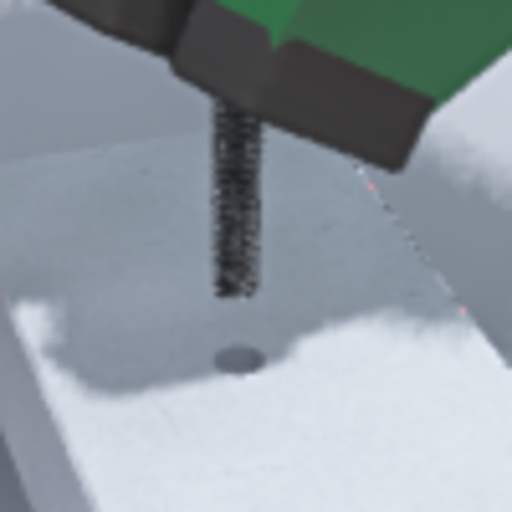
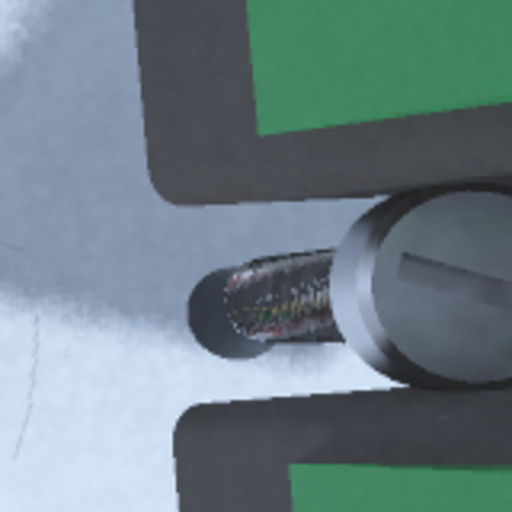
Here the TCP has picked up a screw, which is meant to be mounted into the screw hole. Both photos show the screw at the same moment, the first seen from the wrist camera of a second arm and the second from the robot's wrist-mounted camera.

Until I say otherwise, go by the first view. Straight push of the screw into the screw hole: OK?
Yes. It's lined up and straight, so push it straight in.
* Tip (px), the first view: (235, 291)
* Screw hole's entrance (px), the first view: (239, 360)
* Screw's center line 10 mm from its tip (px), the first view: (236, 178)
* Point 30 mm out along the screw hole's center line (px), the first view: (239, 13)
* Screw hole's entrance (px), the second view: (237, 313)
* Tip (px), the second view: (269, 300)
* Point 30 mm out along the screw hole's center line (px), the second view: (433, 304)
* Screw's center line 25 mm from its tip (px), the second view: (456, 287)
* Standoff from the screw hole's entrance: 6.3 mm
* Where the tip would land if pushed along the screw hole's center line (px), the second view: (235, 302)
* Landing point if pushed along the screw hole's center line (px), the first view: (235, 357)
